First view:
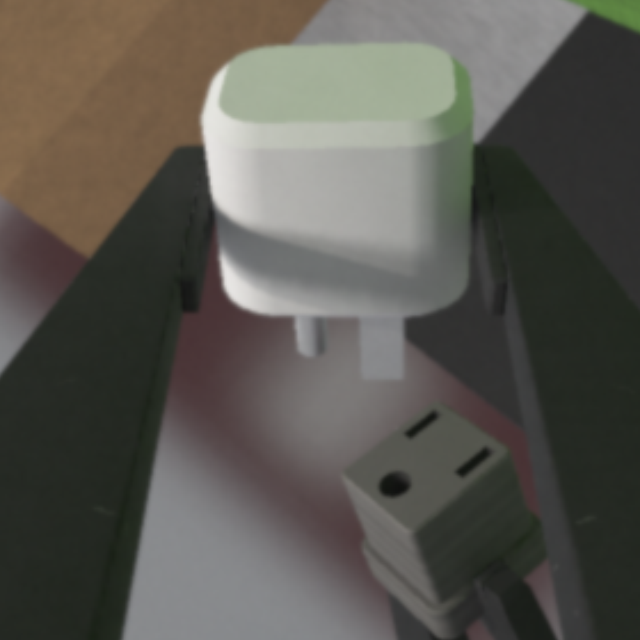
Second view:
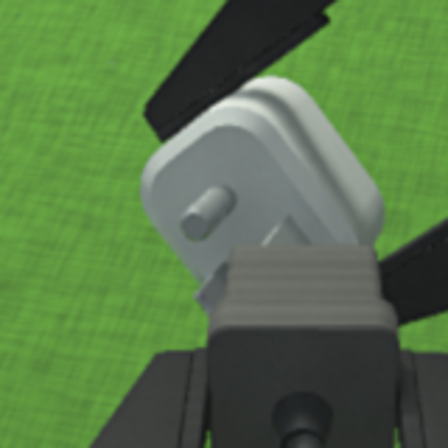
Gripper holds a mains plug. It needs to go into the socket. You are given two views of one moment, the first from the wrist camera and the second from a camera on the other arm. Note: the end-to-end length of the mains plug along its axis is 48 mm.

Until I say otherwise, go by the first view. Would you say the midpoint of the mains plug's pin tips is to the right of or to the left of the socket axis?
Left

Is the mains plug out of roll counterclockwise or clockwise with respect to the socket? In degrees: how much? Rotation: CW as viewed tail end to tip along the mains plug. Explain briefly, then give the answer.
Across its tip, its midline runs from [298, 348] to [403, 349]
Matched to the socket, that would run from [308, 371] to [391, 326]
So it's rolled about 39° clockwise
=> 39° clockwise

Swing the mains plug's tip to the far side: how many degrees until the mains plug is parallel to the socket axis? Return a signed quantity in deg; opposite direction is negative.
-6

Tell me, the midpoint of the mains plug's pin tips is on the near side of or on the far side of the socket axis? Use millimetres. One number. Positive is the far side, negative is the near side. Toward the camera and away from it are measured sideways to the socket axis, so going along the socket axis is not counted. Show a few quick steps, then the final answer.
The first view: tip at [350, 348], socket at [423, 461]
The second view: tip at [220, 259], socket at [302, 316]
Let g be the gap along the axis, d the offset away from the first view's camera, and s the offset to the right in the first view
s ≈ -4.5 mm
In the first view it looks 19.8 mm out along the axis: 0.71 g + 0.7 d + 0.01 s = 19.8
In the second view it looks -11.7 mm across the axis (right is positive): -0.91 d + 0.41 s = -11.7
Solving: g = 17.3 mm, d = 10.8 mm
=> 10.8
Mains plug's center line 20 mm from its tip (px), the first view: [345, 248]
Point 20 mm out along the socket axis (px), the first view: [389, 367]
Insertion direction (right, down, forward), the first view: [0.32, 0.81, 0.49]
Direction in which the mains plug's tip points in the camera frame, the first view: [0.07, 0.81, 0.58]
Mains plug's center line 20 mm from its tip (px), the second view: [252, 222]
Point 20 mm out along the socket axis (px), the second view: [303, 248]
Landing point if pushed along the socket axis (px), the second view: [212, 318]
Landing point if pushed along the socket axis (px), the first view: [380, 426]
